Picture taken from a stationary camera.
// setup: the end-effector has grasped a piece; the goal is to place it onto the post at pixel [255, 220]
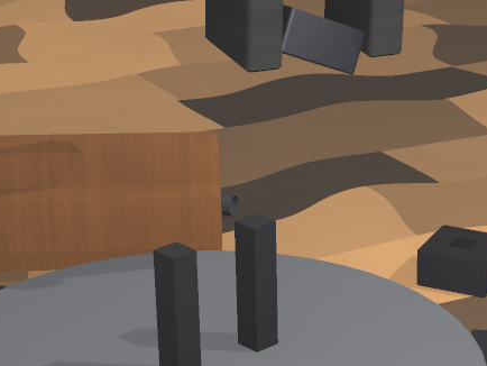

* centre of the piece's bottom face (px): [297, 57]
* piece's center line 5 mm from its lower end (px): [303, 36]
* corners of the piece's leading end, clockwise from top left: [240, 40], [279, 51], [354, 75], [313, 63]
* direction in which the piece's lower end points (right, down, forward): [-0.29, 0.94, 0.16]
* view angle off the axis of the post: 67°
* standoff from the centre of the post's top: 24.1 mm
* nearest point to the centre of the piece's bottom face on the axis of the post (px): [252, 112]
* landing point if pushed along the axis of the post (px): [298, 158]

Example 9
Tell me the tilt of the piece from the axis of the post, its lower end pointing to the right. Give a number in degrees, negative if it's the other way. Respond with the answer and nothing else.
-17

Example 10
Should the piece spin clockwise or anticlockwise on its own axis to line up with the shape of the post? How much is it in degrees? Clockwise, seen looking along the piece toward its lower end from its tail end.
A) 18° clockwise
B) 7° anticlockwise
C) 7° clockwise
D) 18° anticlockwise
D

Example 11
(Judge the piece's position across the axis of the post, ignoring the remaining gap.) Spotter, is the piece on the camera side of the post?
No

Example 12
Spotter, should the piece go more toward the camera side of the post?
Yes

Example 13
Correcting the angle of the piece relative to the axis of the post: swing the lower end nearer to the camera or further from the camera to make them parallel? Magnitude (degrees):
further, 18°

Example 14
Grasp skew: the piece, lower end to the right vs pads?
no
